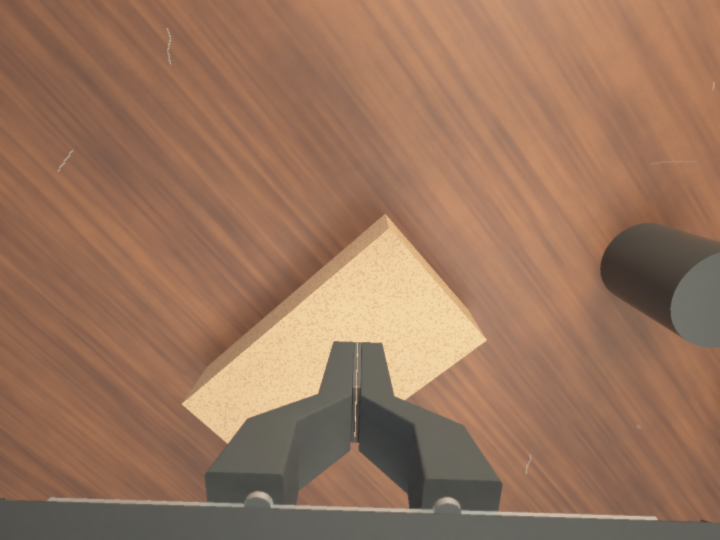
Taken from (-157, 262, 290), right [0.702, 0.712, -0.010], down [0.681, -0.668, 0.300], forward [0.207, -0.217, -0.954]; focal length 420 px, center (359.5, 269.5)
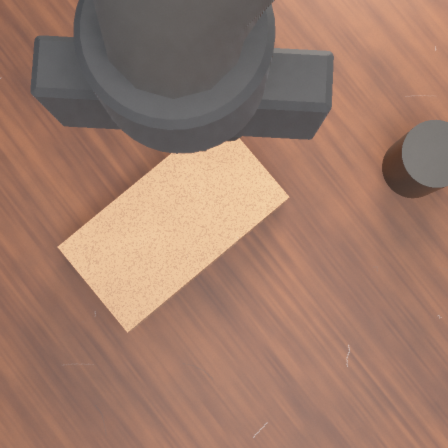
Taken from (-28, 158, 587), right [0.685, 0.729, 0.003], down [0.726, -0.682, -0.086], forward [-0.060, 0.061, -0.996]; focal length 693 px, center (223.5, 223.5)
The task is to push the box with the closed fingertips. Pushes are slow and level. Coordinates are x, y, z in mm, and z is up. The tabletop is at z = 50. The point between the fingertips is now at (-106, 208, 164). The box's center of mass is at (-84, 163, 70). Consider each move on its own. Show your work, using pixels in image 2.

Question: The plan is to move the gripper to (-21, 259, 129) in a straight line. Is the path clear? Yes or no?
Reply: Path of the gripper's tip: (194, 136) to (339, 187)
Height above the table: 114 mm to 79 mm
Nothing is in the way.
Answer: Yes

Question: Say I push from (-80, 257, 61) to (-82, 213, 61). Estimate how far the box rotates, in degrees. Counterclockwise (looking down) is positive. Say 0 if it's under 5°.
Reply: Center of mass: (175, 224)
Path: (269, 145) to (224, 182)
Looking along the push, its line passes 1 mm right of the center of mass.
That leaves almost no lever to turn it.
Answer: 0

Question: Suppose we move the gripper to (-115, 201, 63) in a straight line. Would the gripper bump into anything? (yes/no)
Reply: Path of the gripper's tip: (194, 136) to (184, 161)
Height above the table: 114 mm to 13 mm
After 74 mm, a finger hits the box at (187, 143).
Answer: yes

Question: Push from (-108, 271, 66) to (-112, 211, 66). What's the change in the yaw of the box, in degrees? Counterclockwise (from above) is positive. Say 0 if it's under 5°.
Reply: Center of mass: (175, 224)
Path: (257, 105) to (196, 156)
Looking along the push, its line passes 31 mm right of the center of mass.
Pushing on the right turns it counterclockwise.
Answer: 12

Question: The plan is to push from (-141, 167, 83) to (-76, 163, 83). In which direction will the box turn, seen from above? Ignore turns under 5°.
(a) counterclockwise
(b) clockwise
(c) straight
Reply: Center of mass: (175, 224)
Path: (124, 162) to (181, 230)
The line of the push goes through the center of mass.
That leaves almost no lever to turn it.
Answer: c
